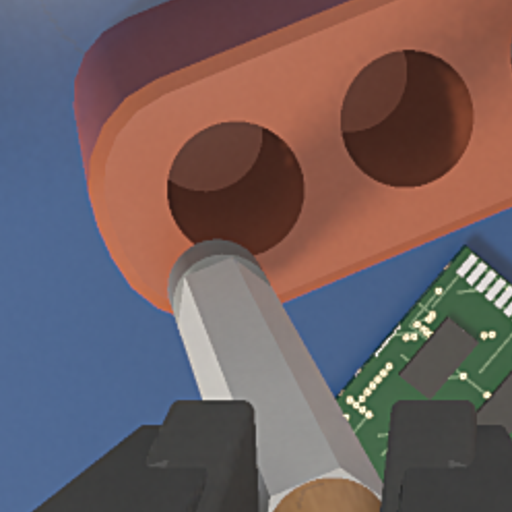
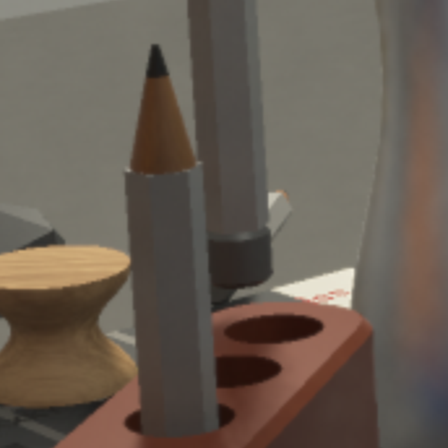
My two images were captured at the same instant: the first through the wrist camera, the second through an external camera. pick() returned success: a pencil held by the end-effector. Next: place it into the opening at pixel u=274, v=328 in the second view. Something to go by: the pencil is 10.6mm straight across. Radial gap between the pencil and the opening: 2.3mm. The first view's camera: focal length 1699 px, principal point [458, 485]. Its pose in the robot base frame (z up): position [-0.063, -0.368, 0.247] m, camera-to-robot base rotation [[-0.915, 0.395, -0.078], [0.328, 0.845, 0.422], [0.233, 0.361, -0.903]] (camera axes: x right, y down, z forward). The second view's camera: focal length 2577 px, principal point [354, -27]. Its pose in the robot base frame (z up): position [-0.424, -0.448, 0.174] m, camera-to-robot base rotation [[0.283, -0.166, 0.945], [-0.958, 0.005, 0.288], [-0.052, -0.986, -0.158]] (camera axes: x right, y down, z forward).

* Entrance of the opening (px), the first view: [236, 190]
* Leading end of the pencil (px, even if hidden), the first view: [215, 285]
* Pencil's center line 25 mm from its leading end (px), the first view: [244, 350]
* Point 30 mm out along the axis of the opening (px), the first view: [272, 255]
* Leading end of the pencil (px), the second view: [239, 281]
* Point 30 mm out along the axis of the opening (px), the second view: [262, 135]
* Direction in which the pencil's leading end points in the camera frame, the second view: [0.05, 0.98, 0.17]
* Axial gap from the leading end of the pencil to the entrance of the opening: 5.5 mm
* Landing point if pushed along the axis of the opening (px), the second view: [241, 315]
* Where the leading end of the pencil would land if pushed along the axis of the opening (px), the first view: [210, 272]
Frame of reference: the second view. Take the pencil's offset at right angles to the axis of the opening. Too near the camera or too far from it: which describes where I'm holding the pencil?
Too far from it.
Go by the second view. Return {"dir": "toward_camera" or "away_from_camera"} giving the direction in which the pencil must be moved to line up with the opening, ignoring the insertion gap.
{"dir": "toward_camera"}
